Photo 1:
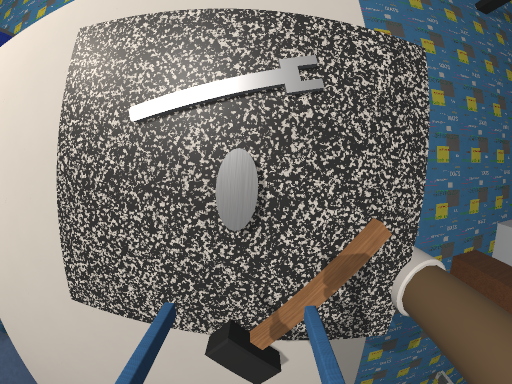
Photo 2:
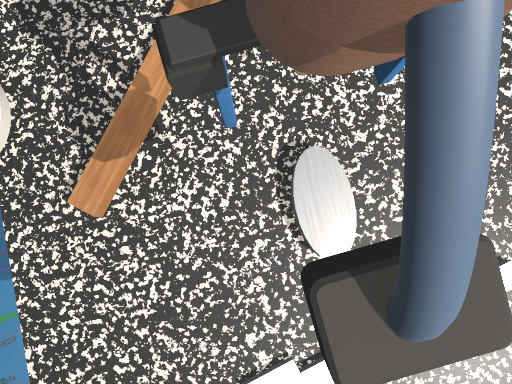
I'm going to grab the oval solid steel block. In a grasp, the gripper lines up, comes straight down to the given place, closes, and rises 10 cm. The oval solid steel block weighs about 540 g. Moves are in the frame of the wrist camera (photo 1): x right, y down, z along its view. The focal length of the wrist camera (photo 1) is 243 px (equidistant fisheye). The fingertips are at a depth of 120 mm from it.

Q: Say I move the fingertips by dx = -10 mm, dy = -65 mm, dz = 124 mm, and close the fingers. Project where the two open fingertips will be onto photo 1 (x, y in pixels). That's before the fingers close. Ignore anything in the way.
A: (202, 193) and (272, 193)

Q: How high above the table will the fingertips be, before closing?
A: 18 mm

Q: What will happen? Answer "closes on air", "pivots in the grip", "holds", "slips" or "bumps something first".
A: holds

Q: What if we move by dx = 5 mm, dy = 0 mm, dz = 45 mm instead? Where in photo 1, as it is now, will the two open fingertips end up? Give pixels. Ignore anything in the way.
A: (201, 282) and (299, 283)

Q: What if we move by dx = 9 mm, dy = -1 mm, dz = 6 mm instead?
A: (194, 304) and (317, 304)

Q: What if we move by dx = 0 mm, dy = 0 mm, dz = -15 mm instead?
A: (167, 322) and (309, 326)
